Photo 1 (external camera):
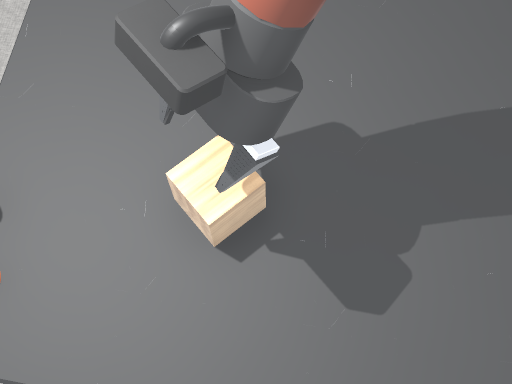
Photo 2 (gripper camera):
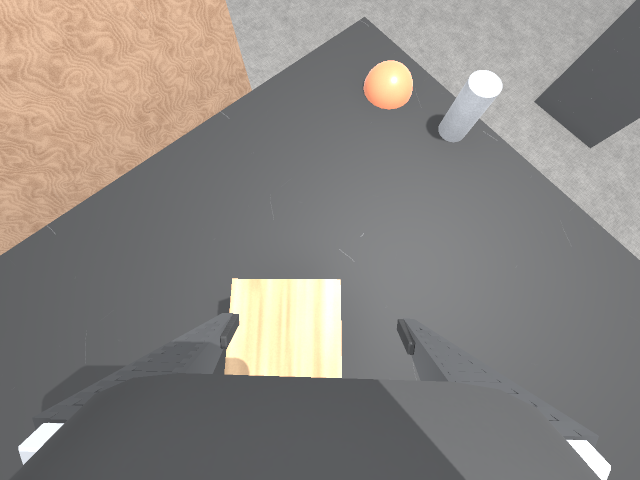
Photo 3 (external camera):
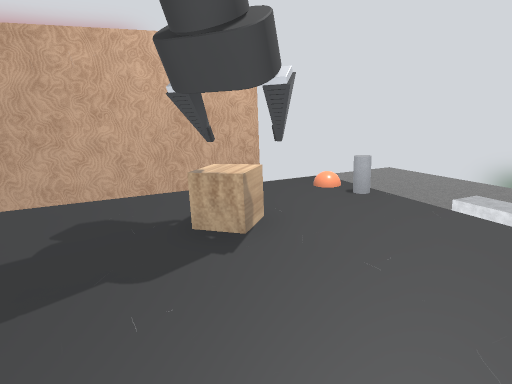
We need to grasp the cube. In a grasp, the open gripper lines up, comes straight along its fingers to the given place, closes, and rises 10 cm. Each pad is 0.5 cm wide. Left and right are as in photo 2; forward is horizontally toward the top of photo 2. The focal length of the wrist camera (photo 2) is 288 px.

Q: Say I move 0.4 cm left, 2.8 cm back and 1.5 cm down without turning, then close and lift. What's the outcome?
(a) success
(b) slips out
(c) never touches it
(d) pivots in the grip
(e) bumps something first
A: c

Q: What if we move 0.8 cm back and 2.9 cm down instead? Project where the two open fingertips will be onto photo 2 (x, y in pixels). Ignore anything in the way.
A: [253, 334] and [382, 338]

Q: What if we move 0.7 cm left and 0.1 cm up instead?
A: [220, 318] and [379, 323]

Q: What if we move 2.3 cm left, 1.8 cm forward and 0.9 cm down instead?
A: [197, 277] and [338, 282]

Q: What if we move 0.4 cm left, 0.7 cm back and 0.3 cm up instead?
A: [225, 336] and [389, 342]

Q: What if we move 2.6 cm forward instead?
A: [243, 256] and [392, 260]

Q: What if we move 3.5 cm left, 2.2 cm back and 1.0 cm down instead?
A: [158, 372] and [311, 377]

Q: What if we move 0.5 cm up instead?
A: [236, 318] and [399, 324]

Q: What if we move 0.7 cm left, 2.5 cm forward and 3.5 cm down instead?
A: [247, 271] and [364, 275]
